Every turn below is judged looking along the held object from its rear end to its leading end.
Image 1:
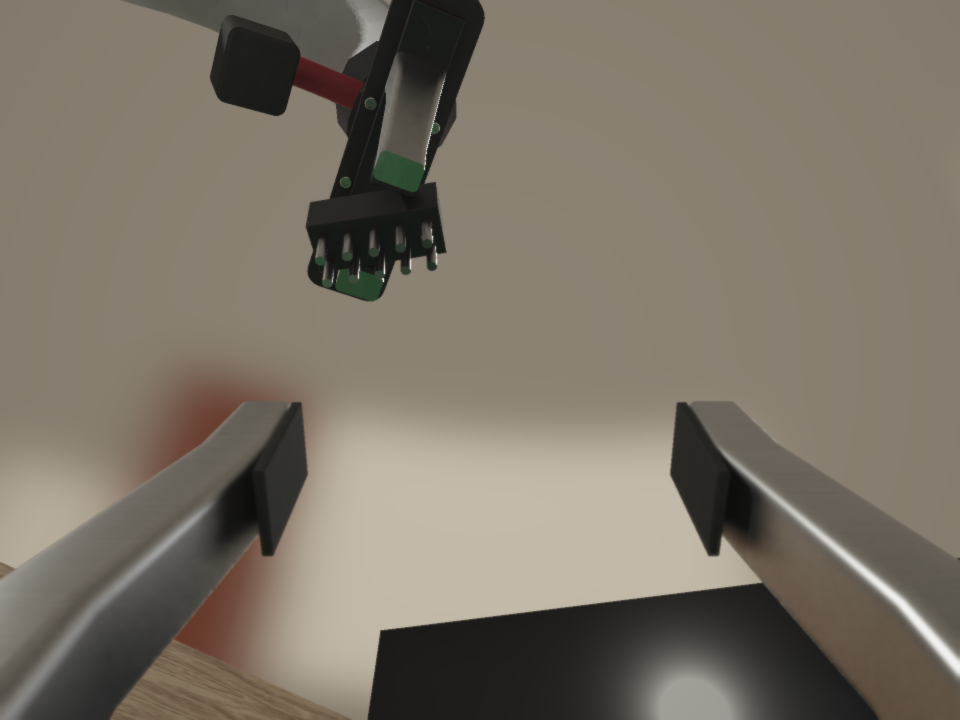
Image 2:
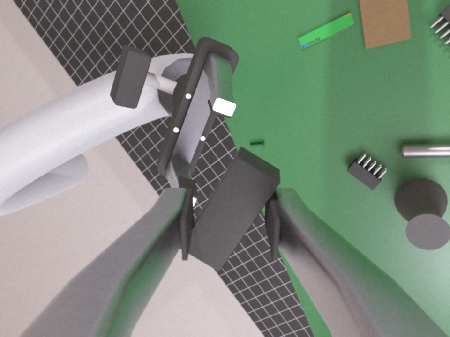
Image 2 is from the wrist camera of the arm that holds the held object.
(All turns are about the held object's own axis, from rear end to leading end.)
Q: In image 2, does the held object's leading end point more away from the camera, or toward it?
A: away
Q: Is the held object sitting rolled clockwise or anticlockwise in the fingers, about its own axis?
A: clockwise
